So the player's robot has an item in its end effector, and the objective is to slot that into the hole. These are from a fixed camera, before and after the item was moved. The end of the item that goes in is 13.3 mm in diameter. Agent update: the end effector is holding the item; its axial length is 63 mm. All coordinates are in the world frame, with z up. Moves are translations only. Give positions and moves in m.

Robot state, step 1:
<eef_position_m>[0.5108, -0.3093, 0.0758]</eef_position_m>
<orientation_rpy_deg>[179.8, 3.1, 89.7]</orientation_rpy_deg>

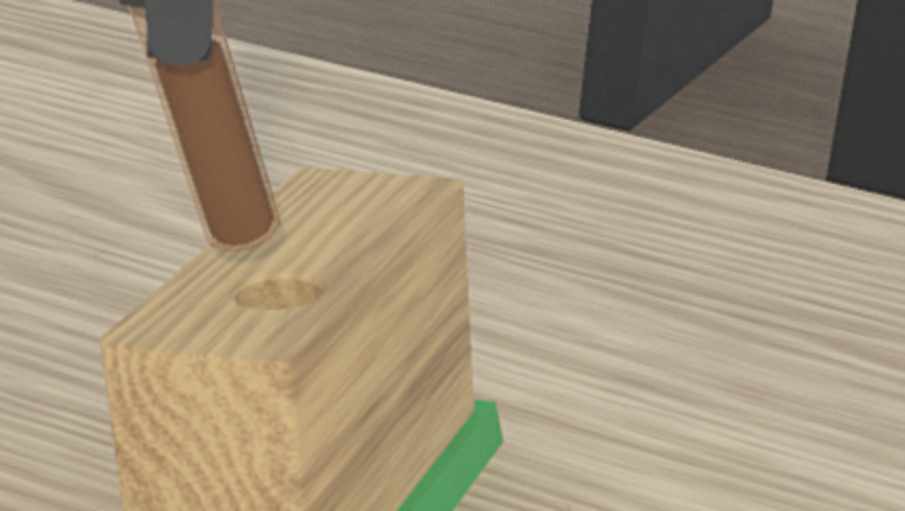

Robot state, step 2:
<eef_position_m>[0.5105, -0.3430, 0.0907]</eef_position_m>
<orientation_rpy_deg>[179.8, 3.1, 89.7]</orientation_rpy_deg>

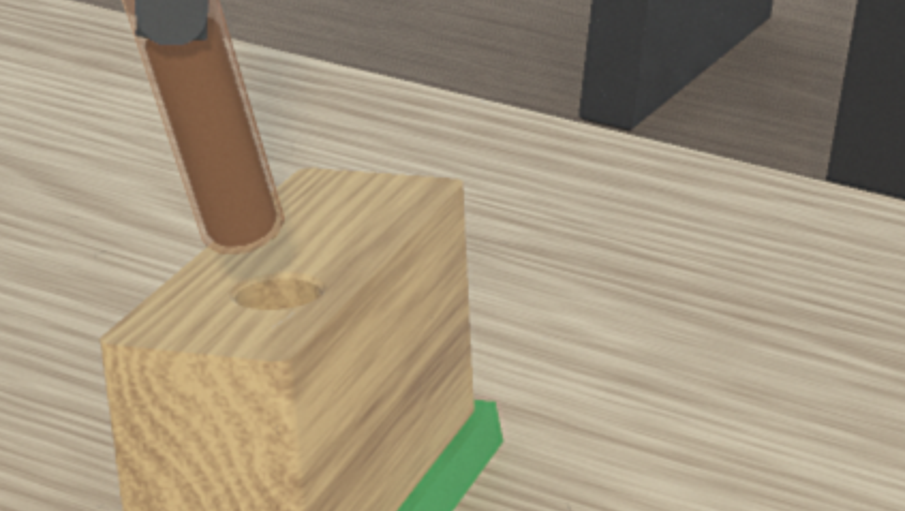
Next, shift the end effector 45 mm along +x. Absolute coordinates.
[0.5555, -0.3430, 0.0907]
